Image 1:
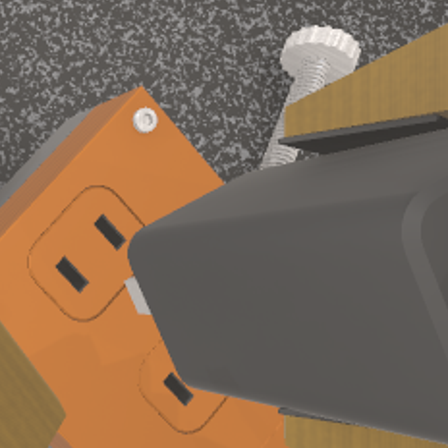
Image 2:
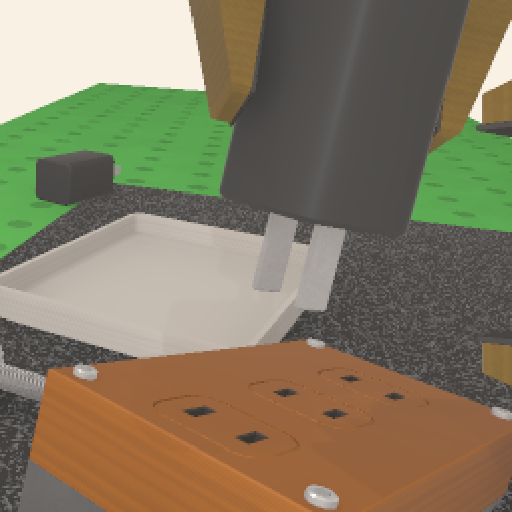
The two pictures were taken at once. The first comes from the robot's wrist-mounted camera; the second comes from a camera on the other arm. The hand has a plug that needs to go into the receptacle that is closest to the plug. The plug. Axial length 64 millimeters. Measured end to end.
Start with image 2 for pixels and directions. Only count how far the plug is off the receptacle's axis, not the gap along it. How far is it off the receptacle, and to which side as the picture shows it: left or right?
6 mm to the right
